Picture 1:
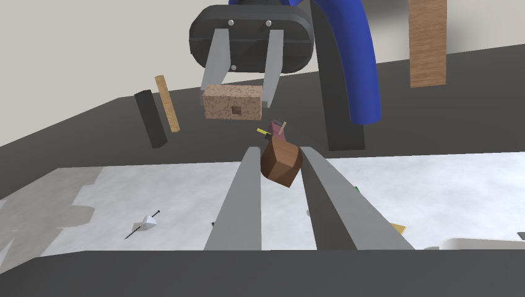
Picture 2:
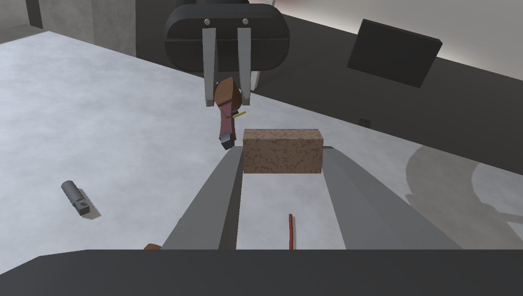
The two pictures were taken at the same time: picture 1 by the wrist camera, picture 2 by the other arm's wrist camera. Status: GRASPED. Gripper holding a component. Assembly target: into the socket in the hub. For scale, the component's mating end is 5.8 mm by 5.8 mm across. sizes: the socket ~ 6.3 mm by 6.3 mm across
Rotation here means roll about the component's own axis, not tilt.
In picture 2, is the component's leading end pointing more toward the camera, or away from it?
toward
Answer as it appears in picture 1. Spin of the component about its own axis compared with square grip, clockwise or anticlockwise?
clockwise
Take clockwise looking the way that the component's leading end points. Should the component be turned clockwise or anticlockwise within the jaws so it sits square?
anticlockwise
